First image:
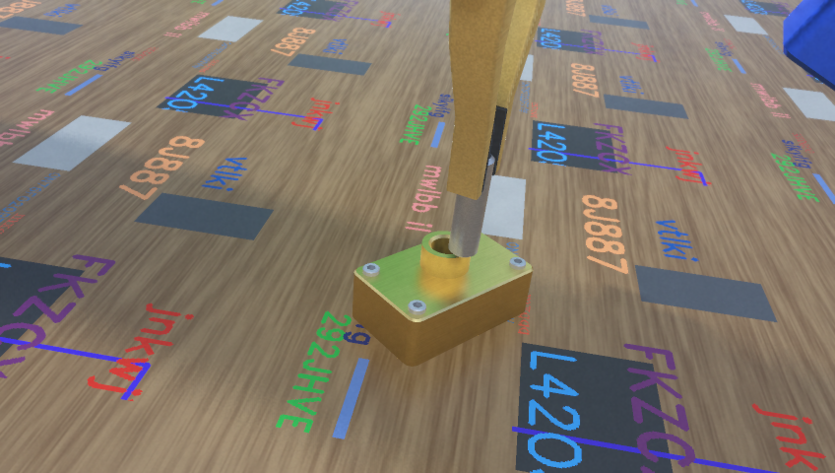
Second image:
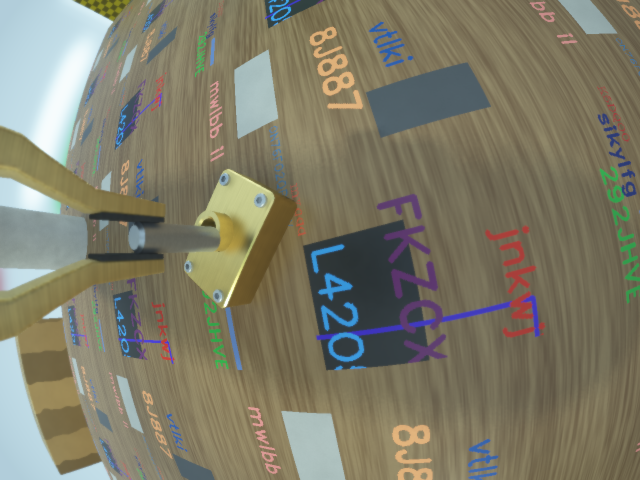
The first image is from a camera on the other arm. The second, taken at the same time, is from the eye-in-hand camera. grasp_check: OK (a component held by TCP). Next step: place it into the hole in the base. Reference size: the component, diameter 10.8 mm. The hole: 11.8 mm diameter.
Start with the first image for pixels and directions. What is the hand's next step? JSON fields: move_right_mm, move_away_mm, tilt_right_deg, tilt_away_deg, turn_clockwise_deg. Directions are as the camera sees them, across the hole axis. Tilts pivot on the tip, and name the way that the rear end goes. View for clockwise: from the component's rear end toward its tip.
{"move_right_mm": -6.0, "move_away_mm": 6.1, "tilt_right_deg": -1, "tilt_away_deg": 4, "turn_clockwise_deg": 0}
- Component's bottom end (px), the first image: (462, 250)
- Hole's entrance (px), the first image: (447, 244)
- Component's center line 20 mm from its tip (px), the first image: (470, 205)
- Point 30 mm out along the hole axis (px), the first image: (456, 172)
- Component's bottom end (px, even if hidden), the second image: (213, 239)
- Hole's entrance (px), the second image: (206, 230)
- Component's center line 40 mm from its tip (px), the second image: (134, 237)
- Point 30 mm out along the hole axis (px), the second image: (151, 222)
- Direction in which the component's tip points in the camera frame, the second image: [0.38, 0.01, 0.92]
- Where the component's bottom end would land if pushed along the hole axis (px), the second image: (216, 239)
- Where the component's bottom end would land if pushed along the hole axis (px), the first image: (462, 255)
